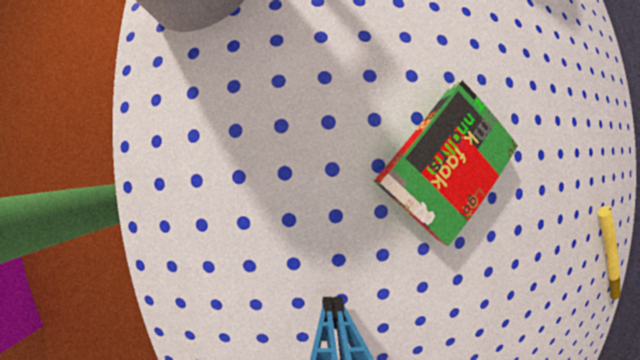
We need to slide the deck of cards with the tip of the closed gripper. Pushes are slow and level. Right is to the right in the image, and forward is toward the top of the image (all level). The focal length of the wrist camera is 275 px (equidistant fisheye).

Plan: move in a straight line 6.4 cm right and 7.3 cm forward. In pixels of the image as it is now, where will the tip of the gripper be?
(438, 182)

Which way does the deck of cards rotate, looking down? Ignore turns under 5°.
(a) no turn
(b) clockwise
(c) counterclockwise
a
